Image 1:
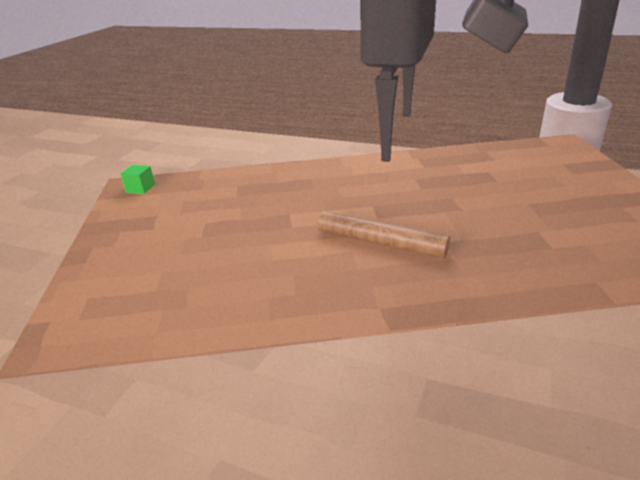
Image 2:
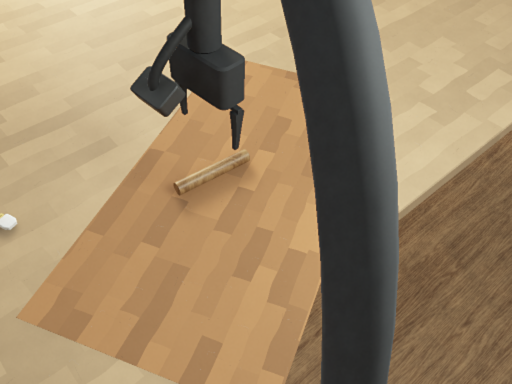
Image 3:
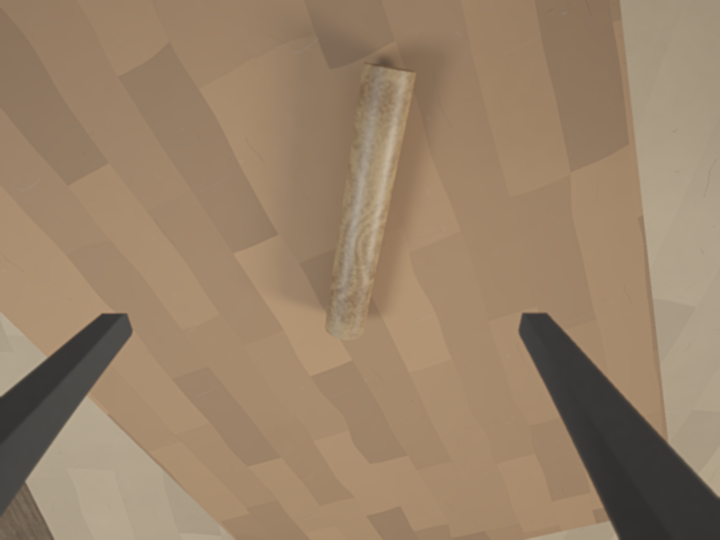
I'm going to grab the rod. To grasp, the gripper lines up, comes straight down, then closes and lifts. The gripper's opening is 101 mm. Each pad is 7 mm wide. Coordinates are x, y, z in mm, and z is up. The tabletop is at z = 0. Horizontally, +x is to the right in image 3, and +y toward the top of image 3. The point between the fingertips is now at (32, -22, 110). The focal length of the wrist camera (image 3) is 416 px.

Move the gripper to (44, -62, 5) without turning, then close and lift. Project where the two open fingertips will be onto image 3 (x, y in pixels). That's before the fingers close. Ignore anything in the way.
(270, 264) and (462, 264)

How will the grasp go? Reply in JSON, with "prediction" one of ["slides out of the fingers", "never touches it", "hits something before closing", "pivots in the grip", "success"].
{"prediction": "success"}

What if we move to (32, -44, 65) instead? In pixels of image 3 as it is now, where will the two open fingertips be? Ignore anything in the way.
(202, 299) and (470, 299)

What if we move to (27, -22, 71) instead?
(172, 254) and (469, 253)

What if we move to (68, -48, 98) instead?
(286, 369) and (610, 368)

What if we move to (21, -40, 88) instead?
(144, 328) and (455, 328)

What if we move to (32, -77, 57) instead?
(223, 353) and (456, 353)

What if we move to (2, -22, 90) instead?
(63, 282) and (399, 282)

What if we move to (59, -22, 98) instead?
(247, 297) and (604, 297)
